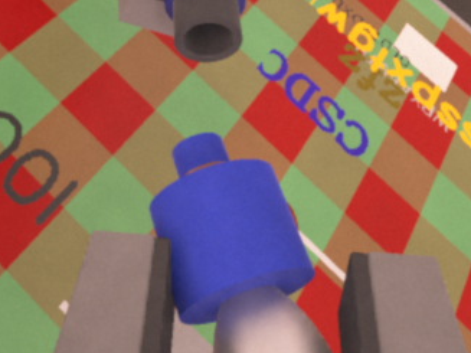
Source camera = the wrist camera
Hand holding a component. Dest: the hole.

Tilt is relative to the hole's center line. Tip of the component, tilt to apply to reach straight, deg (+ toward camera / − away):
-9°
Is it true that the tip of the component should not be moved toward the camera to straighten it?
Yes
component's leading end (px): (196, 145)
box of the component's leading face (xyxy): [172, 132, 219, 157]
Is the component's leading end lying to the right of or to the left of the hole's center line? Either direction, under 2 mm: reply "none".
left
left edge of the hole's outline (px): (183, 42)
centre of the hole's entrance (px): (208, 40)
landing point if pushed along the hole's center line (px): (190, 50)
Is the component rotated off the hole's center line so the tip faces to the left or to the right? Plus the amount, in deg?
15° left
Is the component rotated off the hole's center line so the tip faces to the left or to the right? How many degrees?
15° left
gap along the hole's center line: 19 mm
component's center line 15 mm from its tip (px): (228, 239)
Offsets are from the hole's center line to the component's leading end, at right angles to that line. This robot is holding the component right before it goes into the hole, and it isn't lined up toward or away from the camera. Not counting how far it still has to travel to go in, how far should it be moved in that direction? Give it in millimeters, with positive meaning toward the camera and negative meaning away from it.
+2 mm
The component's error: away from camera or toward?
Away from the camera.
